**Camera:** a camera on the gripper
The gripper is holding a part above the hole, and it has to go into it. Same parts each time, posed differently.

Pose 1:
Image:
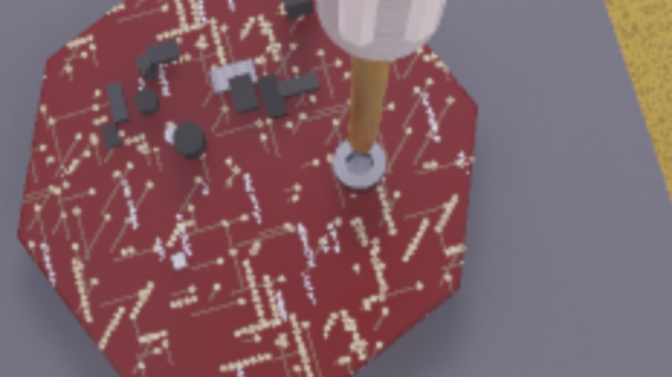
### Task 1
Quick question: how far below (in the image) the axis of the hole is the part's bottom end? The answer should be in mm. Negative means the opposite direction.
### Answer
+1.4

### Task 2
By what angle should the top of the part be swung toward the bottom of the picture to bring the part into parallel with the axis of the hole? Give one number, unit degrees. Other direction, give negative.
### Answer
+1

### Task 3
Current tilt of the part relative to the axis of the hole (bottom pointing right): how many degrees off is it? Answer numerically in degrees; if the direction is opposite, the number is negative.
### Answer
-2

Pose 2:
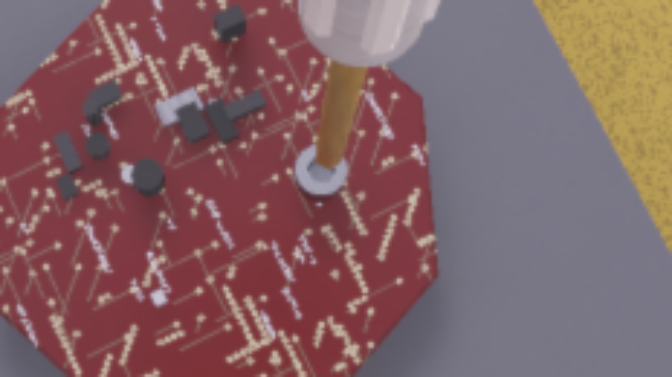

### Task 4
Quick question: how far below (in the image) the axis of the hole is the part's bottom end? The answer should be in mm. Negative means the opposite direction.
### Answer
+4.4

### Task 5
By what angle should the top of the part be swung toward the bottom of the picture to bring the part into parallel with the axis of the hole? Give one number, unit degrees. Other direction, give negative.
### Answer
0

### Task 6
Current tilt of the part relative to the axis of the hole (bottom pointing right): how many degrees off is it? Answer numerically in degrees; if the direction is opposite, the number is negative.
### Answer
0

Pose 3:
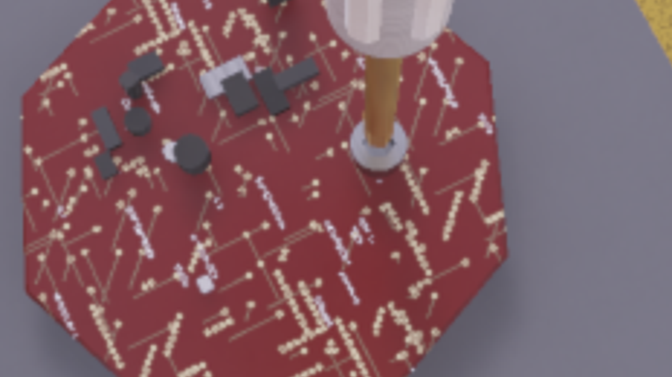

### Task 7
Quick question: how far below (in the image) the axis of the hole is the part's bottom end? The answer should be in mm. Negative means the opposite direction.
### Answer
+0.1

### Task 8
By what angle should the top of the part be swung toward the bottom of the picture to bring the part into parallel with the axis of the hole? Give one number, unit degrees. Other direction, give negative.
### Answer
0

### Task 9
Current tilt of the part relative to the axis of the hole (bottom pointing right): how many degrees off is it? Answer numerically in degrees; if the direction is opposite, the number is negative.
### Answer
0

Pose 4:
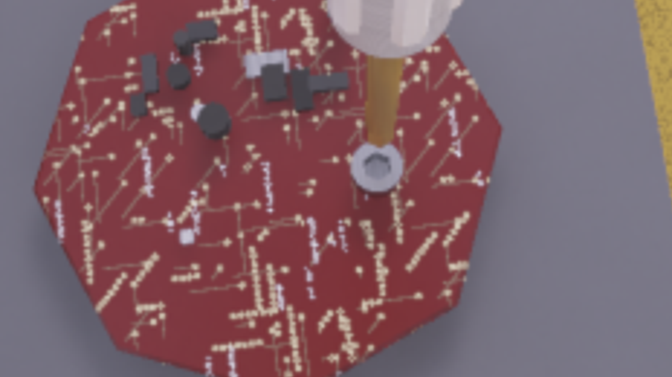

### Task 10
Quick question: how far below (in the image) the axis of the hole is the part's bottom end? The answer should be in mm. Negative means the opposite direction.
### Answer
0.0

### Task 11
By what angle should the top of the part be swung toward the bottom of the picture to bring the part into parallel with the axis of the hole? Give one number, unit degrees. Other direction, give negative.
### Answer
0

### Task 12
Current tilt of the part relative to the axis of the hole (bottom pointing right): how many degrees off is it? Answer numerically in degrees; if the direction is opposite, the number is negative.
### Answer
0
